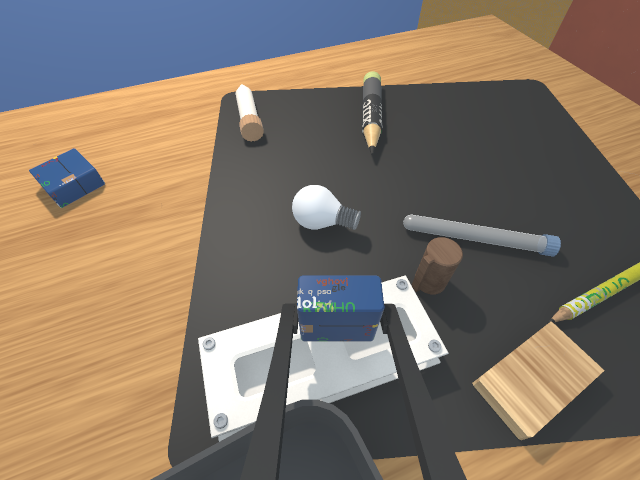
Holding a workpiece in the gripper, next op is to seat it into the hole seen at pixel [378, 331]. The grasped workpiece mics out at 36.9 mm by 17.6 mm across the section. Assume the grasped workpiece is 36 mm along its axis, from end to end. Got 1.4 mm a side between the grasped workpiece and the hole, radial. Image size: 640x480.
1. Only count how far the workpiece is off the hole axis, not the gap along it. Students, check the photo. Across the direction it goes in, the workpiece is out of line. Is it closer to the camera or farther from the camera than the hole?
Closer
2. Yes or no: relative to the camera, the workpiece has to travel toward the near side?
No
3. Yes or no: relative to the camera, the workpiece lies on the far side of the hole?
No
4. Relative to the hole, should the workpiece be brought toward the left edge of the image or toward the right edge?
It should be brought toward the right edge.
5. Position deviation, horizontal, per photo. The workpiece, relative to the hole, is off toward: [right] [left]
Left
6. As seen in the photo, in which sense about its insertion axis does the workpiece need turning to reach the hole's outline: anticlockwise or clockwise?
anticlockwise
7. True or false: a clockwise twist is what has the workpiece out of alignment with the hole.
True
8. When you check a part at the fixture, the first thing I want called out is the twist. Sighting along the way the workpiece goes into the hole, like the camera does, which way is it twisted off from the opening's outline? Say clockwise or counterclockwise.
clockwise
